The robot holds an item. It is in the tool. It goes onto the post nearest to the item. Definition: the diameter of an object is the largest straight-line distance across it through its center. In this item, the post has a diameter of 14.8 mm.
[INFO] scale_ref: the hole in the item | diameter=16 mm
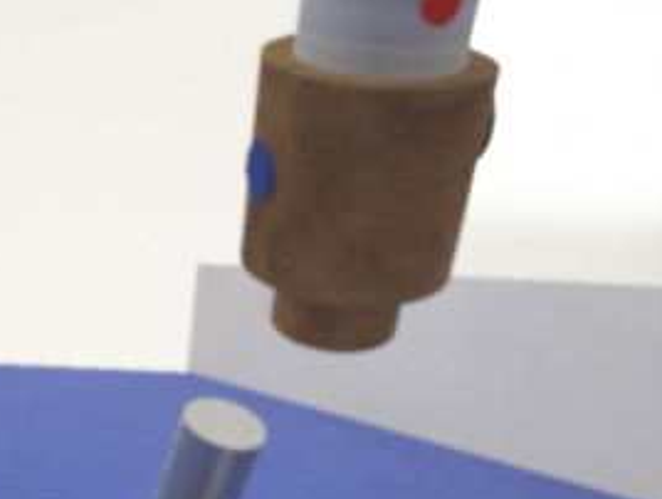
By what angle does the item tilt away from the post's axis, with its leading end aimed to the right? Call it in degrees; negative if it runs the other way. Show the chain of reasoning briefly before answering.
Leading end at (332, 324)
30 mm back along its center line: (366, 129)
If it were straight, that would be at (411, 136)
The difference has a component of 45.1 px to the left
At about 7.13 px/mm, that's 45.1 / 7.13 = 6.3 mm
Its back end leans asin(6.3 / 30) = 12° that way, so its leading end points to the right
Answer: 12
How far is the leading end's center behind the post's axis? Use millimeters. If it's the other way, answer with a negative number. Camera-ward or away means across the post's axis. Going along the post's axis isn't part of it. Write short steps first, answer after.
Leading end at (332, 324), post at (225, 423)
Gap along the axis ≈ 21.2 mm
Pushed straight on, it lands at (287, 430)
Its miss has a component of 15.1 px away from the viewer
Scale that way ≈ 2.95 px/mm
Offset = 15.1 / 2.95 = 5.1 mm
Answer: 5.1
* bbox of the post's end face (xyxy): [183, 398, 266, 449]
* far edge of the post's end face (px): (233, 403)
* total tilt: 12°
